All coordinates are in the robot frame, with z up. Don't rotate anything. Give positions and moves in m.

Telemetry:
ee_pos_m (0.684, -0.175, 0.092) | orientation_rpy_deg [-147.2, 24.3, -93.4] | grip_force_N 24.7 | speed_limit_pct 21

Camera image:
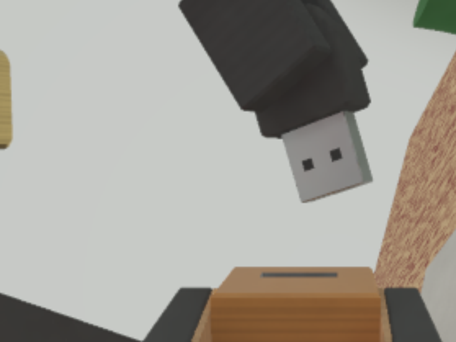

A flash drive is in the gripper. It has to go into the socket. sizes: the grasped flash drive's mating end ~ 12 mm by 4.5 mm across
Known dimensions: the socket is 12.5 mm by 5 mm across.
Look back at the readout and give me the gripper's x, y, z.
(0.684, -0.175, 0.092)
